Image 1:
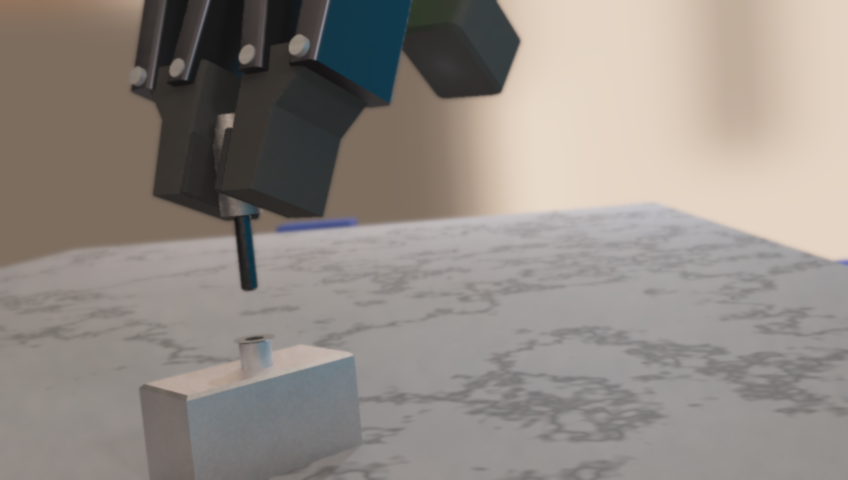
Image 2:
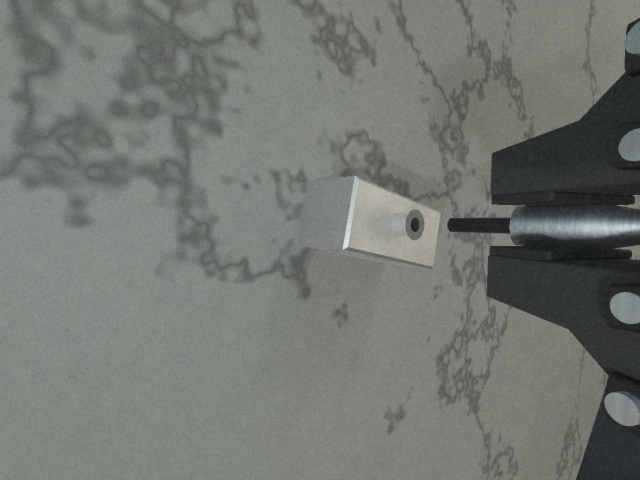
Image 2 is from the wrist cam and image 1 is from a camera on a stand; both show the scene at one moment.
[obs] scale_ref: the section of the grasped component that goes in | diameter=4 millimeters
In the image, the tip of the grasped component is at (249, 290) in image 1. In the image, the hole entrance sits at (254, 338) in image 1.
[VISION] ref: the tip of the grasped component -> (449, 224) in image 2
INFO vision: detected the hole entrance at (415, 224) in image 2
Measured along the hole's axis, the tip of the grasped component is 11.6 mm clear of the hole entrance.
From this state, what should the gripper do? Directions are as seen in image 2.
It's lined up and straight, so guide it straight in.
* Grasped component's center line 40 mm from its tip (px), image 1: (231, 119)
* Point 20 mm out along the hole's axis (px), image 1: (245, 254)
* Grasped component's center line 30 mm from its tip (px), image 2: (578, 226)
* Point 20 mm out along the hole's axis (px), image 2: (479, 225)
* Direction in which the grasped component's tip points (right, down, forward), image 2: [-0.63, -0.05, 0.78]
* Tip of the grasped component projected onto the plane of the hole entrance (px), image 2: (414, 224)
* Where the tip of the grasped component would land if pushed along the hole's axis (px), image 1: (255, 338)
